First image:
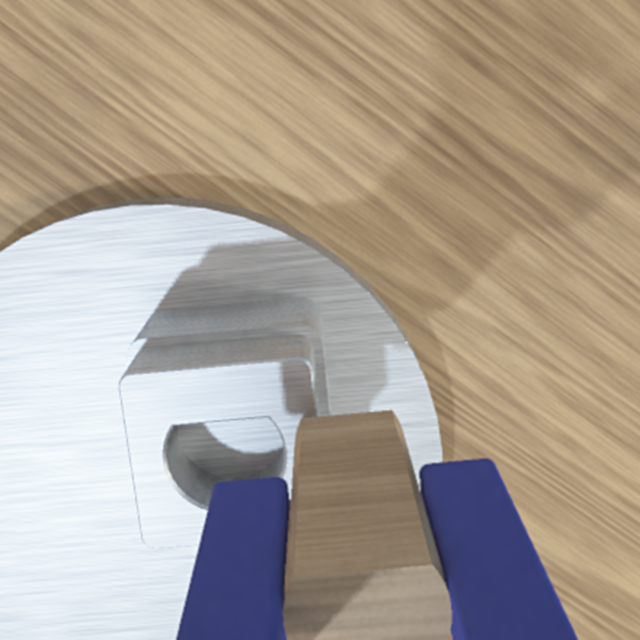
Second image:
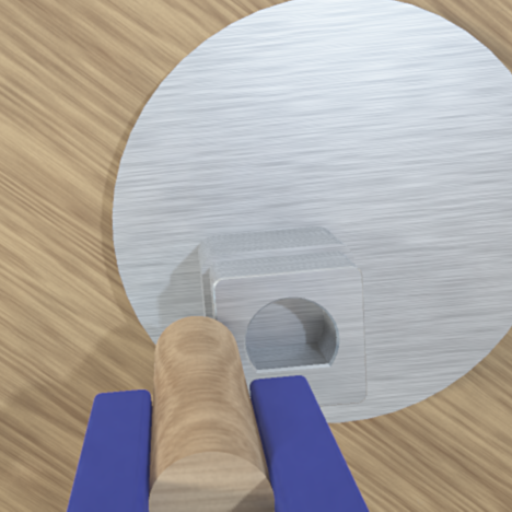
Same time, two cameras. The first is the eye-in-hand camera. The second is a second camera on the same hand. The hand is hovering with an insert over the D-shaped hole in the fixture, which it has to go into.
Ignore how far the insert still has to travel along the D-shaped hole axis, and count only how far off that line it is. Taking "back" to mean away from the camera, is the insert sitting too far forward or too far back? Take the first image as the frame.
too far forward

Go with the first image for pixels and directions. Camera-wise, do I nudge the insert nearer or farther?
farther

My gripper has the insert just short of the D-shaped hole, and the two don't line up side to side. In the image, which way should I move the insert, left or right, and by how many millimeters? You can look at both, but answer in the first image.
Left, 23 mm

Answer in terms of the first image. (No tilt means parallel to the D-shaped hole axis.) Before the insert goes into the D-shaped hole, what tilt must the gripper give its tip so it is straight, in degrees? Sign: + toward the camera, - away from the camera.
+3°

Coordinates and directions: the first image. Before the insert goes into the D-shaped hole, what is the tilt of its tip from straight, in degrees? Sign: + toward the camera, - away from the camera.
-3°
